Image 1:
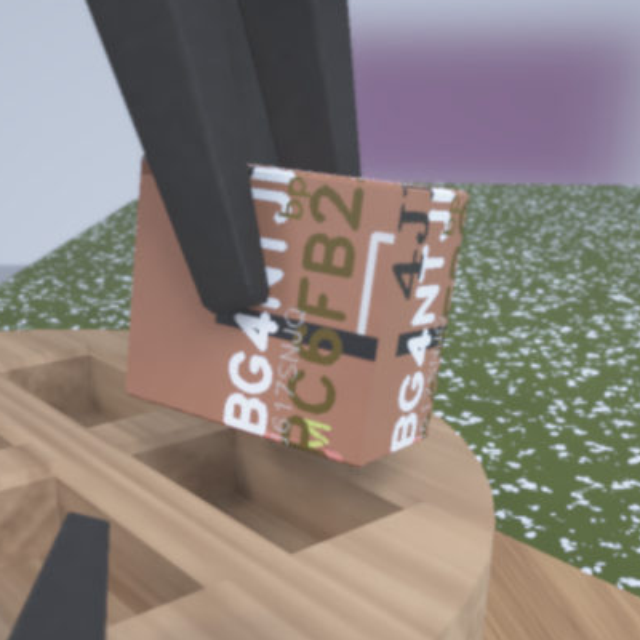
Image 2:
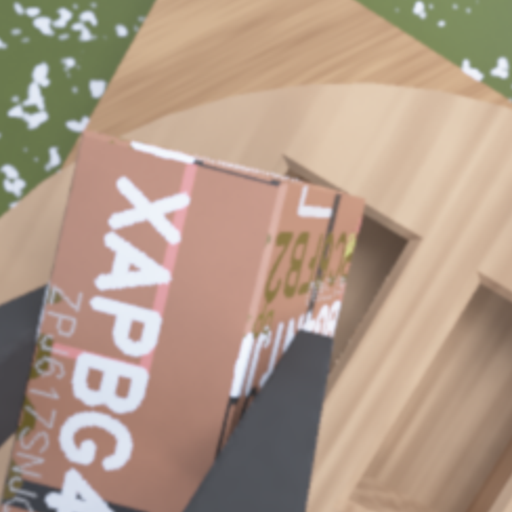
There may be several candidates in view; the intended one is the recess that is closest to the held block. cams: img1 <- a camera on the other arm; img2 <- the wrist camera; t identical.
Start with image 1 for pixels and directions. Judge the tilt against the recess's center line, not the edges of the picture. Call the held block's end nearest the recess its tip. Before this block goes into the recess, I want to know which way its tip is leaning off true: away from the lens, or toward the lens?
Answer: Toward the lens
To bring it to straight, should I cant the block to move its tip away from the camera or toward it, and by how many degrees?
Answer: Tip away from the camera, 5°
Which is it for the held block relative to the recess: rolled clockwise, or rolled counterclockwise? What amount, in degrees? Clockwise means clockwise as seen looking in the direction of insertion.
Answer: 17° counterclockwise
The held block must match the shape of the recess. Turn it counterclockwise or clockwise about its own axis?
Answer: Clockwise
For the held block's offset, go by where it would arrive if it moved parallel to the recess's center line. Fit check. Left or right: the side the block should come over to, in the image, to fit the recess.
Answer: Left
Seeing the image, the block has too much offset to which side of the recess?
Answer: The right
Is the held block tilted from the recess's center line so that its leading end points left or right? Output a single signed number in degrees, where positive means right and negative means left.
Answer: -6
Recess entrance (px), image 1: [259, 471]
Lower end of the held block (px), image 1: [273, 417]
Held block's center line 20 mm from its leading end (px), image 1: [286, 310]
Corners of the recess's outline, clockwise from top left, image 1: [128, 446], [235, 417], [409, 500], [292, 545]
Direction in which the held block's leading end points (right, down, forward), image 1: [-0.11, 0.95, 0.29]
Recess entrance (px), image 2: [280, 320]
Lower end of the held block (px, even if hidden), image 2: [264, 318]
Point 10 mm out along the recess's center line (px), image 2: [268, 331]
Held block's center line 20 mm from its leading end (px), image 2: [218, 333]
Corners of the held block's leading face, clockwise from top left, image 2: [231, 167], [362, 201], [296, 466], [168, 432]
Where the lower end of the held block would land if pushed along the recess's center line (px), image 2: [278, 307]
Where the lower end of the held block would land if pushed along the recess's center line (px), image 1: [272, 472]
